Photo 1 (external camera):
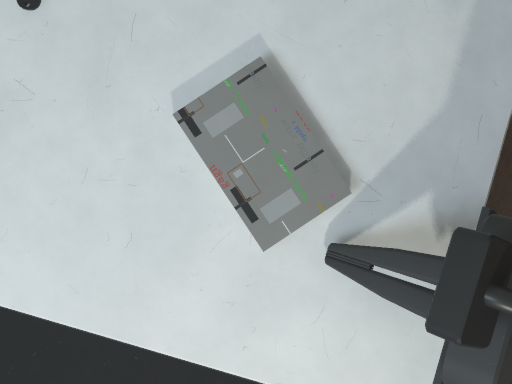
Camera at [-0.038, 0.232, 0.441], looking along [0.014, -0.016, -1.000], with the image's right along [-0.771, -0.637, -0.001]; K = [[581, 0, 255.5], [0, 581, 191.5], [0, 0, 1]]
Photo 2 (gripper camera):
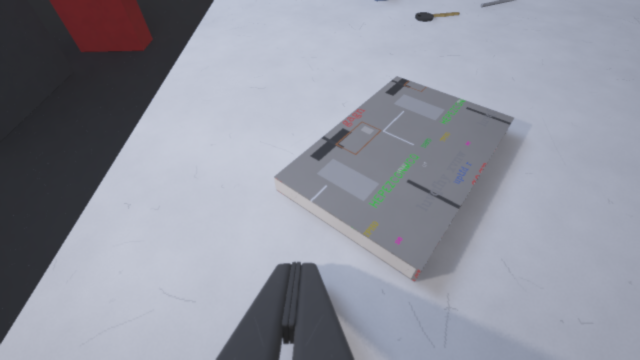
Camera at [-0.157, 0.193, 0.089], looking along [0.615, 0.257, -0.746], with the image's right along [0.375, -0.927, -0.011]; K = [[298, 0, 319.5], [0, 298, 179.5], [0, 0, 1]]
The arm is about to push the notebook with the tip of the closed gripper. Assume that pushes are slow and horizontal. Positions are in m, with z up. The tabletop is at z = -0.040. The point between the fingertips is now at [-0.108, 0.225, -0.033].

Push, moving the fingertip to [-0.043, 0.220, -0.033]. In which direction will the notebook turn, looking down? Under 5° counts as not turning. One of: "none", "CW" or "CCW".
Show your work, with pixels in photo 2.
The push goes from [296, 269] to [354, 171].
In photo 2, it goes mostly up.
The center of mass is at [403, 151].
The push's line passes left of the center of mass.
Pushing up, left of the center of mass, turns it clockwise.
Answer: CW
